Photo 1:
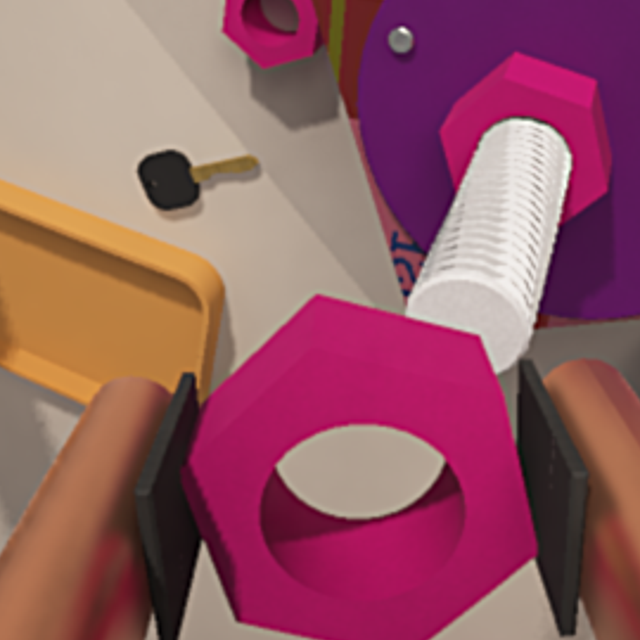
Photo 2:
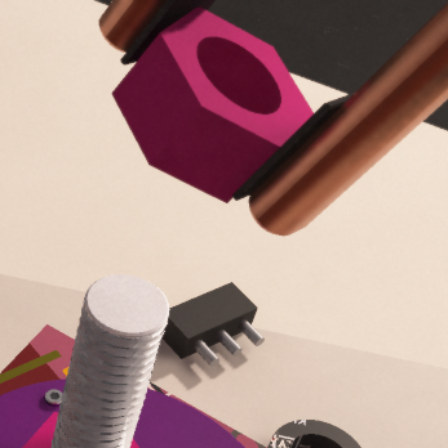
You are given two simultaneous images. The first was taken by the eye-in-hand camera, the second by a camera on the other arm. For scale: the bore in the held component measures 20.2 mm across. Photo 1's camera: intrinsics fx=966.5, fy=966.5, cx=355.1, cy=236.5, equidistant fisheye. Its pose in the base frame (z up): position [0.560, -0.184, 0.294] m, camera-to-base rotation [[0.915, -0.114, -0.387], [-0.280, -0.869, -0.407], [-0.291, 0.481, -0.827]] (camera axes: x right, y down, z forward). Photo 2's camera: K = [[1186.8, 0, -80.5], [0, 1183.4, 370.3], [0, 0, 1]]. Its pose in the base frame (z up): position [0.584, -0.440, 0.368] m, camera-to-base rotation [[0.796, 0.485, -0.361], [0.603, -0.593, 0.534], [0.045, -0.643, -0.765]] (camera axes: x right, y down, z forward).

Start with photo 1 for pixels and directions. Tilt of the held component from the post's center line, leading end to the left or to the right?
Left

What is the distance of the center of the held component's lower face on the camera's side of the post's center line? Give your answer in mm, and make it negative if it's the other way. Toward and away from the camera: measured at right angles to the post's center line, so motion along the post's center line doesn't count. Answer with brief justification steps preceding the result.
Photo 1: leading end at (359, 442), post at (465, 330)
Photo 2: leading end at (186, 133), post at (127, 302)
Let g be the gap along the axis, d the offset away from photo 1's camera, and s the offset to the right in photo 1
s ≈ -7.3 mm
In photo 1 it looks 16.0 mm out along the axis: 0.59 g + 0.8 d + 0.03 s = 16.0
In photo 2 it looks 36.7 mm out along the axis: 0.71 g - 0.44 d - 0.56 s = 36.7
Solving: g = 40.1 mm, d = -9.3 mm
Answer: 9.3

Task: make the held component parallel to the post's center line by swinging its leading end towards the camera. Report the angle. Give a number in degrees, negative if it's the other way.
21
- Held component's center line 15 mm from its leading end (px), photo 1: (362, 507)
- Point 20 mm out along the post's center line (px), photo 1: (435, 412)
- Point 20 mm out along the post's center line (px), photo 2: (144, 238)
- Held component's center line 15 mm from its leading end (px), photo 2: (232, 82)
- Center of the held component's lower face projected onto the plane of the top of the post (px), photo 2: (149, 271)
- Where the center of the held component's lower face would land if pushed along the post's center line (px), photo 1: (438, 263)

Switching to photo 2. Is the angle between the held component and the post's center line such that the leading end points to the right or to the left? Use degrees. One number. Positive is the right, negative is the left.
-24

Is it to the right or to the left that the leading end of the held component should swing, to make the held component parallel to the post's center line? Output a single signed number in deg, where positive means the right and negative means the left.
24
